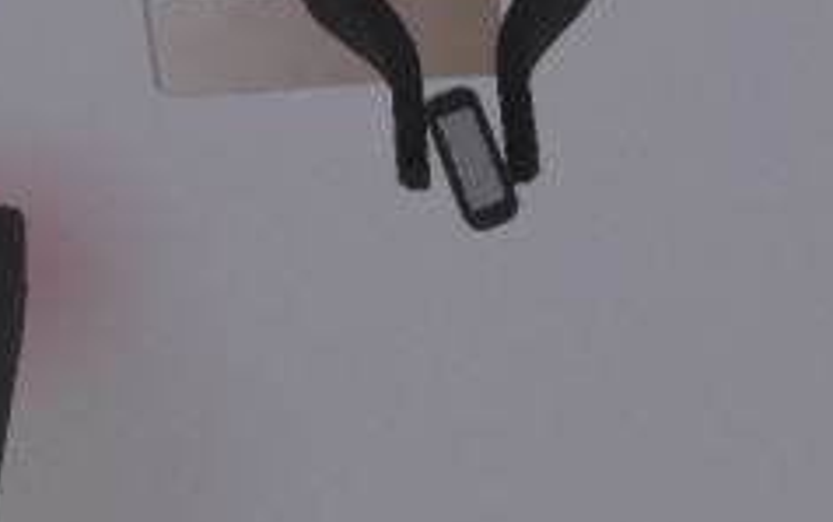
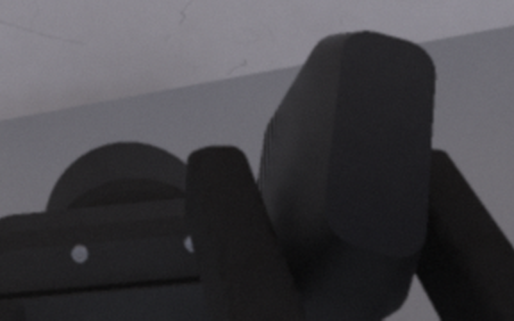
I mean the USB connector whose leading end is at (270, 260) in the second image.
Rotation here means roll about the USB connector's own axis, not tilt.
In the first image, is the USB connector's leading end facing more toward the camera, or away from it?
toward
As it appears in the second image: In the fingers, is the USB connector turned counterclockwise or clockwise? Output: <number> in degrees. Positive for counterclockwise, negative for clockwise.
-16.6
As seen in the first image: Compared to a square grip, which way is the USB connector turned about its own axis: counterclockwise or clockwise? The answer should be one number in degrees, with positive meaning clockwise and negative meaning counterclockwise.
-16.6
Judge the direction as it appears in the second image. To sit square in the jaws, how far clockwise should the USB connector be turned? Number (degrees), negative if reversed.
-16.6
